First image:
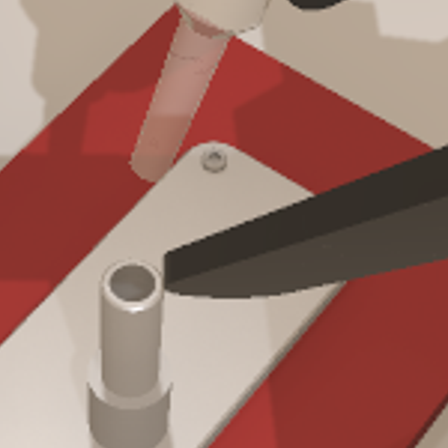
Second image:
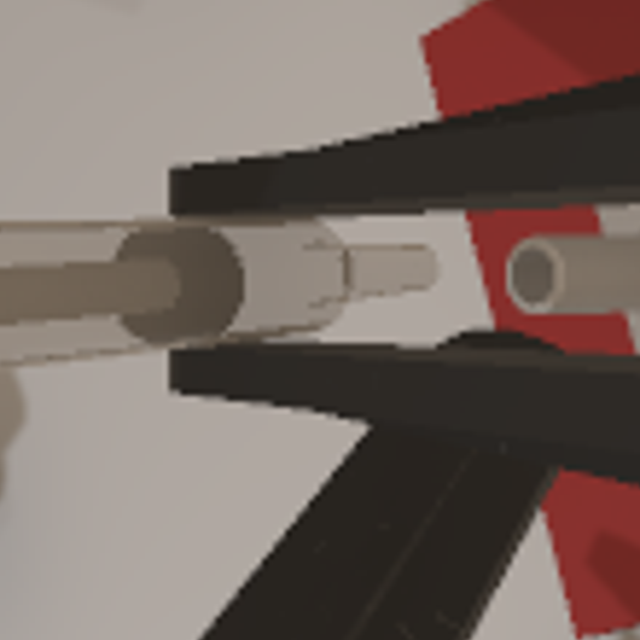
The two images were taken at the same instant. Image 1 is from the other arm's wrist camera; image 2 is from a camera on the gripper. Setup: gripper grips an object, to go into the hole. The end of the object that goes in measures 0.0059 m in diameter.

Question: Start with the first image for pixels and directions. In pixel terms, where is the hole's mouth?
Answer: (132, 283)

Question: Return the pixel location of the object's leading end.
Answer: (148, 168)

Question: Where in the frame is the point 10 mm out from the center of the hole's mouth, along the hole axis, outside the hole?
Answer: (133, 237)

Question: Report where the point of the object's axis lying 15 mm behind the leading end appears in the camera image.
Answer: (187, 71)

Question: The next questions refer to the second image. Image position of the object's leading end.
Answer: (418, 266)

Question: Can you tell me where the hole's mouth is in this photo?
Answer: (532, 276)

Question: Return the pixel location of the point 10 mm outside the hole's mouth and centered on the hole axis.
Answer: (470, 277)

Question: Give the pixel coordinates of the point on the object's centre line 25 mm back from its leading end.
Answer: (300, 275)

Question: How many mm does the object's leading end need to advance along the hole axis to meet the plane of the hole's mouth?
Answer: 20.7 mm

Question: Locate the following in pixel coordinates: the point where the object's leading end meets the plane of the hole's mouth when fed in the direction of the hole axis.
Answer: (551, 265)

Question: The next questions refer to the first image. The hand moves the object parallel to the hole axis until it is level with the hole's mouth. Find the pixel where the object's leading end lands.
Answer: (144, 268)

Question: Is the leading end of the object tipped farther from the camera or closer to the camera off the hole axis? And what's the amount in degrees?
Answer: 10.2° closer

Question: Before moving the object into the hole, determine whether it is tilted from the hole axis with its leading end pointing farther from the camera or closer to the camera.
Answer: Closer

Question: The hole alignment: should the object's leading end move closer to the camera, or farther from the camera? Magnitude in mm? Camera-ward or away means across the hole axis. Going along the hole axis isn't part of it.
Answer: 2.6 mm closer

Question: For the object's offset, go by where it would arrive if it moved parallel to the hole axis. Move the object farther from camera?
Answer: No

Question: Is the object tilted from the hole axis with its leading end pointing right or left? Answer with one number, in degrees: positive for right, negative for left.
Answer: -15.9

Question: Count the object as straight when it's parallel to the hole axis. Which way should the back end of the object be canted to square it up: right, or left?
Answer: It should be canted left.

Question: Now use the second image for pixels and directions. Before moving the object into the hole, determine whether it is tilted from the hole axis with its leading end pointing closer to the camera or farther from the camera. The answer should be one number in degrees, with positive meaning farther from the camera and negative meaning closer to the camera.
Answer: +18.8

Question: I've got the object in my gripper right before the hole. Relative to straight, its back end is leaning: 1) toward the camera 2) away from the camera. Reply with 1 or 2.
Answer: 1

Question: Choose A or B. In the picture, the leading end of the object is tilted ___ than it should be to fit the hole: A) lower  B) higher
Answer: B
